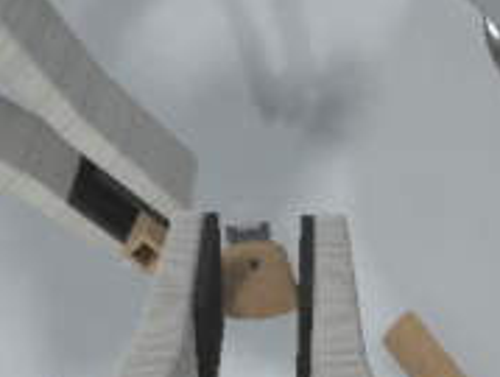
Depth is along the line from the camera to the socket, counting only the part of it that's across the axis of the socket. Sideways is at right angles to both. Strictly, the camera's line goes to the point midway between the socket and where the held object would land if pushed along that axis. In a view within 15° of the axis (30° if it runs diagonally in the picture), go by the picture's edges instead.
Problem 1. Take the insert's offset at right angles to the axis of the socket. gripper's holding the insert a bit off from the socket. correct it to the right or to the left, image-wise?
to the left
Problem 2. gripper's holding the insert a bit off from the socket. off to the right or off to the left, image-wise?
to the right
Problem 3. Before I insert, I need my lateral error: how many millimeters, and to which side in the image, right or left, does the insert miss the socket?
15 mm, right
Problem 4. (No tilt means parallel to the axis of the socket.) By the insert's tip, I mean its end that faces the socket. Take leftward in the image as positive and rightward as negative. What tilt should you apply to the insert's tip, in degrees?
-5°
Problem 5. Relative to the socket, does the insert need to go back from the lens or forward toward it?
Back from the lens, 20 mm.
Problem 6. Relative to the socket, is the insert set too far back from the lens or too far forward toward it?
Too far forward toward the lens, 20 mm.
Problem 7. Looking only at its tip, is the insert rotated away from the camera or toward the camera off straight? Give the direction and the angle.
Away from the camera, 20°
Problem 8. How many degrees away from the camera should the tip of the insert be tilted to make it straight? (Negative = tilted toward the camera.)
-20°
